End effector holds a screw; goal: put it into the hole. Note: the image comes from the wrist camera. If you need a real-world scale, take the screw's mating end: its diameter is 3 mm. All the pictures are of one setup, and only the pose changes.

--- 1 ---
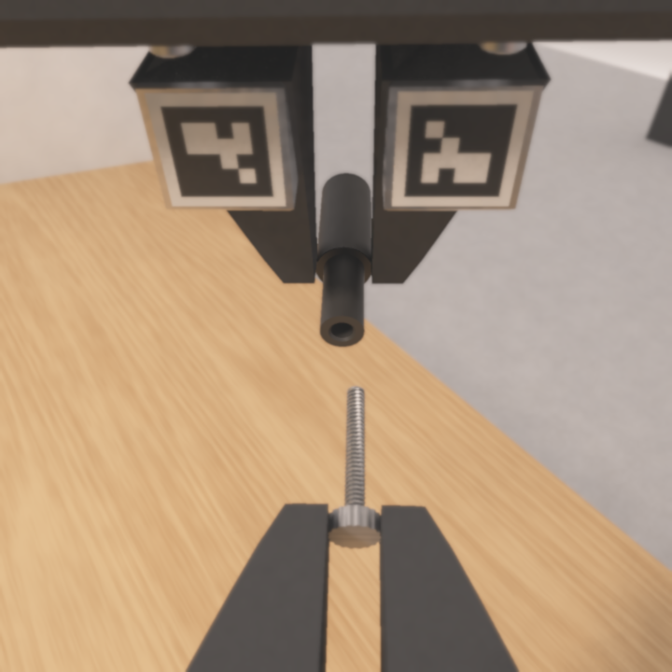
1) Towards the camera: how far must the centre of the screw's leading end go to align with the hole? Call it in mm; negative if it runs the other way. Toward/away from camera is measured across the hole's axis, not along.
2
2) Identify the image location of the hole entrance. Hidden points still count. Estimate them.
[342, 332]
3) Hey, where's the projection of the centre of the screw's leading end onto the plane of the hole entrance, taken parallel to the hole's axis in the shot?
[356, 339]

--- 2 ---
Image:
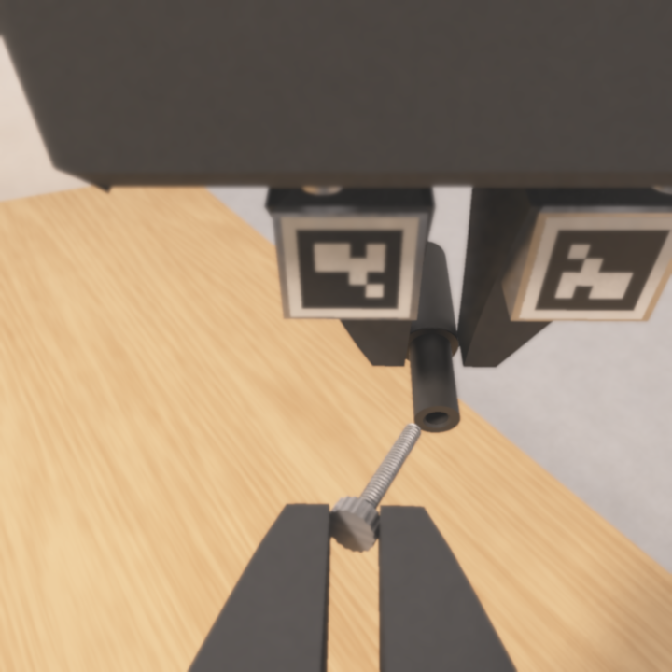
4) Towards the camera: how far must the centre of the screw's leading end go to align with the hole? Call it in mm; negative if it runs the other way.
-1
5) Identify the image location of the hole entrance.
[437, 419]
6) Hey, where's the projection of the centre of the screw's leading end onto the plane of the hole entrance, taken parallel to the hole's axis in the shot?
[412, 419]

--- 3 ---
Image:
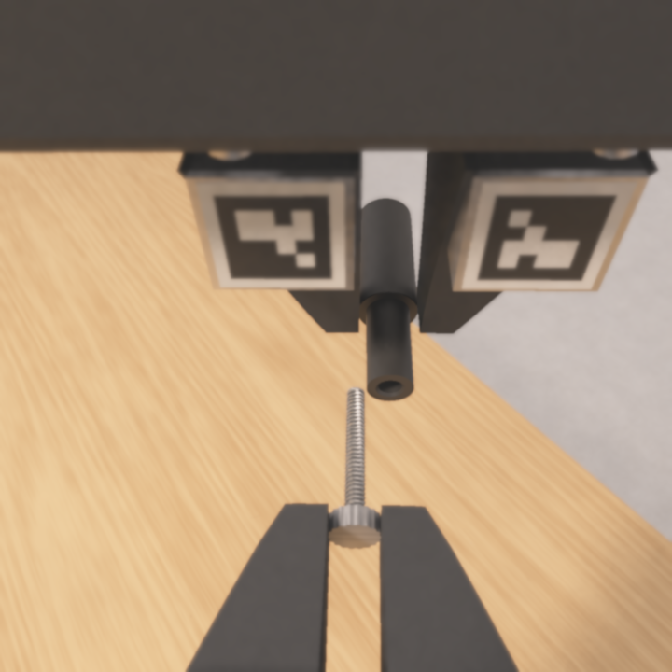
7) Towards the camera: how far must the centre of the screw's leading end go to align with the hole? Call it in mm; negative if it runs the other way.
0
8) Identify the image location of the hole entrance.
[390, 388]
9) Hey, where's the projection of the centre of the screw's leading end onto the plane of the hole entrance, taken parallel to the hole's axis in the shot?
[355, 387]

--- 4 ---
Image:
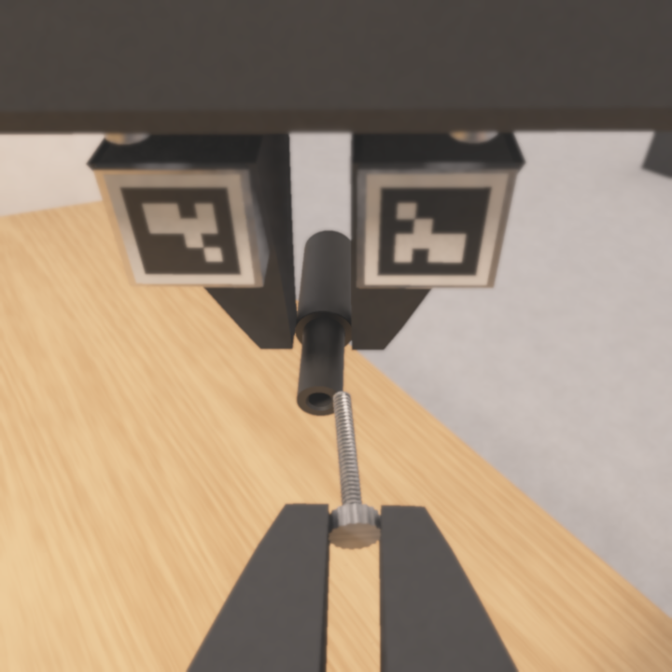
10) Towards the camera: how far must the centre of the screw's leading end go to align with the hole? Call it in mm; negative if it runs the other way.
-2
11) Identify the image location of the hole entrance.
[319, 401]
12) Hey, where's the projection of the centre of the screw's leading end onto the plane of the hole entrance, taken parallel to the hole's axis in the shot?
[342, 395]

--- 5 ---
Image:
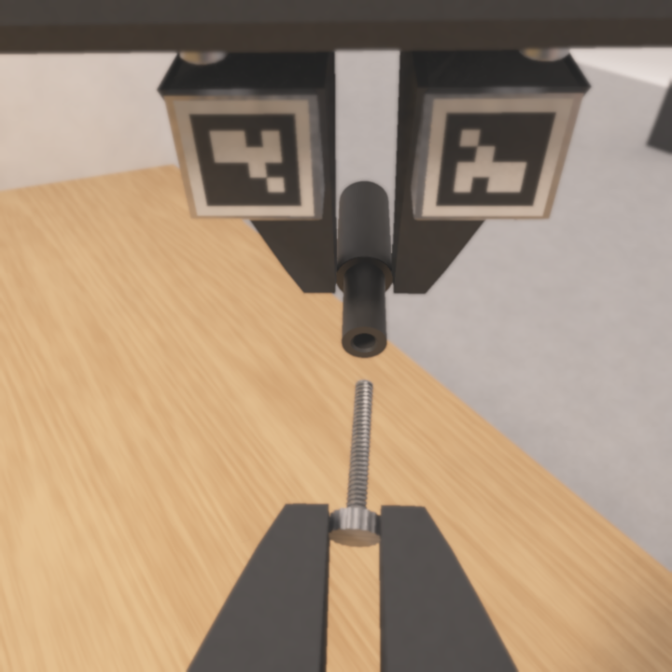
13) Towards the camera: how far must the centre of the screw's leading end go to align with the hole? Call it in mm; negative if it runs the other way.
0
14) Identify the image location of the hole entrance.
[364, 342]
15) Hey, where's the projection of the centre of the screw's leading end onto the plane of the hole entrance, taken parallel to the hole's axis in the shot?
[364, 343]

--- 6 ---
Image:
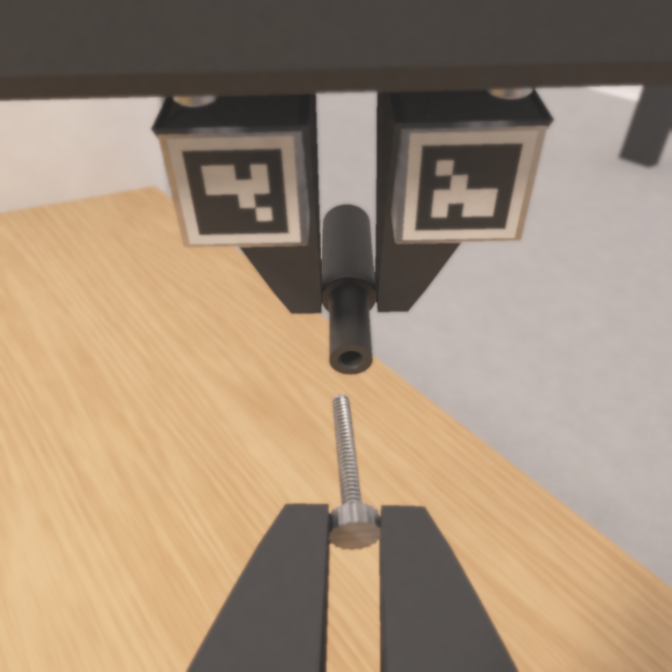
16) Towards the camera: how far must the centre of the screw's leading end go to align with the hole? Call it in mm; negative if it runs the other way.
-1
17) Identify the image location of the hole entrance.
[350, 360]
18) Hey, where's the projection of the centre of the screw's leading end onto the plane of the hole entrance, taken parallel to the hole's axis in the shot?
[340, 357]
